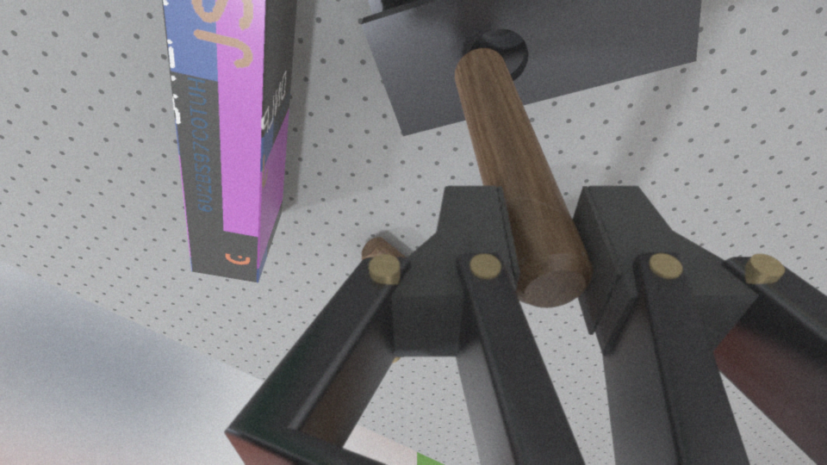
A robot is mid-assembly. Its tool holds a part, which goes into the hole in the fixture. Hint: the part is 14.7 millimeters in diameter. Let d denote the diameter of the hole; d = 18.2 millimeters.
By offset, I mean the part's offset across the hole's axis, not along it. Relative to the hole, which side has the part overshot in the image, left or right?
Left

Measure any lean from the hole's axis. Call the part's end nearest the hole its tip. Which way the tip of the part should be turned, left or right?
It should be turned to the right.

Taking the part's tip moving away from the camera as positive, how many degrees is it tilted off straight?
-4°

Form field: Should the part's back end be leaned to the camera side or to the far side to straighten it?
The back end should be leaned 4° to the camera side.

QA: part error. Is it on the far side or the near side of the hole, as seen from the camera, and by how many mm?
Near side, 2.4 mm

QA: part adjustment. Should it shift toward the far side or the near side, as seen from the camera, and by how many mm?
Far side, 2.4 mm
